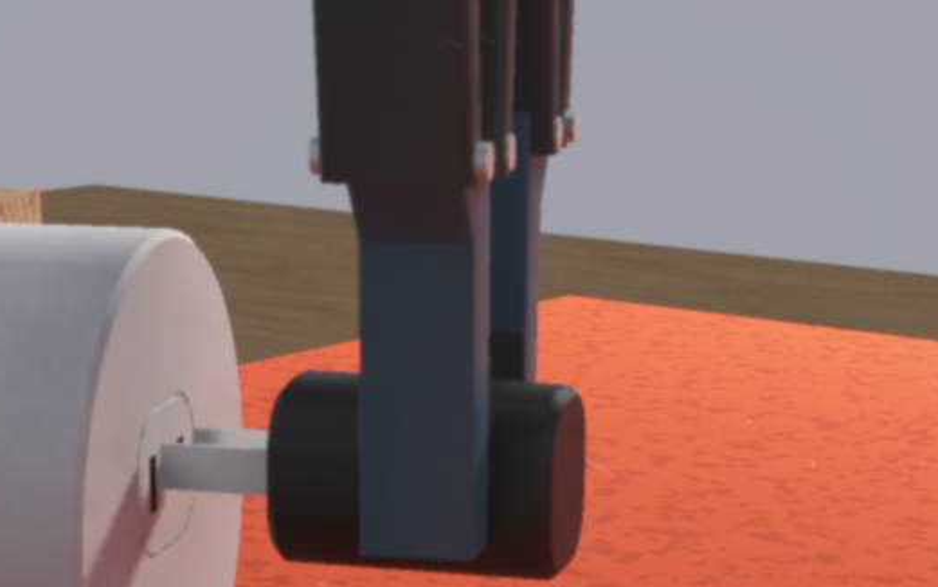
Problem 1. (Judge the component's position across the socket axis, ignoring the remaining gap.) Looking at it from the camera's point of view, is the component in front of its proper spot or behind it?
front
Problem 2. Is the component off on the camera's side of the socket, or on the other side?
the camera's side
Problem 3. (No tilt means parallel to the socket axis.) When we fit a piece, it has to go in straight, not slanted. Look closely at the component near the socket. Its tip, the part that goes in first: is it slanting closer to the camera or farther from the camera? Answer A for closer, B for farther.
B
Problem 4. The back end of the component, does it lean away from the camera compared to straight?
No
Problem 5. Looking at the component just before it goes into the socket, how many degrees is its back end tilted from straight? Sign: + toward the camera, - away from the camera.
+3°
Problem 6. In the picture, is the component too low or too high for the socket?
It's too high in the picture.
